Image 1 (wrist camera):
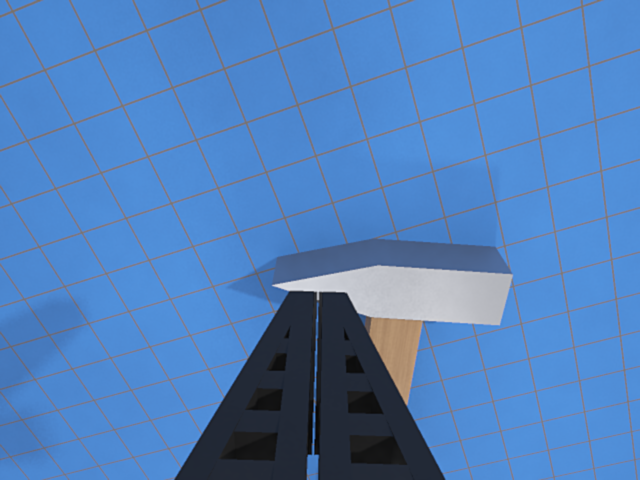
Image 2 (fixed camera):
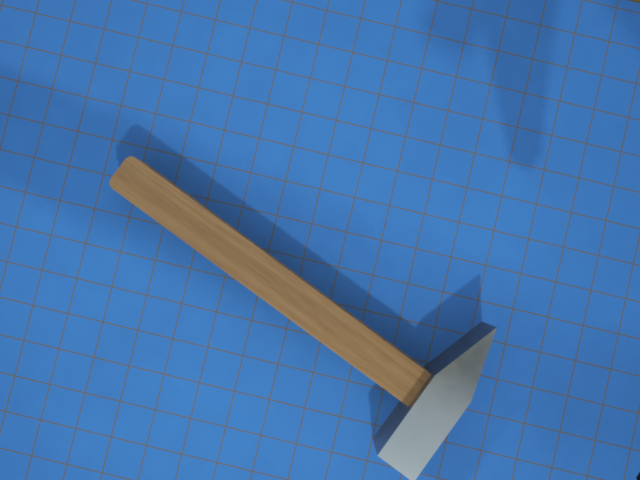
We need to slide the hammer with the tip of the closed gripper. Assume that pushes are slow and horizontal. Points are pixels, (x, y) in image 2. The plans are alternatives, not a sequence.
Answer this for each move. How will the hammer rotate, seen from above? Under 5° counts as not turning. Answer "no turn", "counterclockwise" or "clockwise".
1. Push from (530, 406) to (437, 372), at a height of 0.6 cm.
counterclockwise
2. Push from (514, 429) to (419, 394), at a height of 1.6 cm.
no turn
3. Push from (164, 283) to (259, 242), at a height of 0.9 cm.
clockwise
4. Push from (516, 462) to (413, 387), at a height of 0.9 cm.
no turn
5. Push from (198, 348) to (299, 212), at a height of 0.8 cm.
clockwise
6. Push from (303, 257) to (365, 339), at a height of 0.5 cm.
counterclockwise
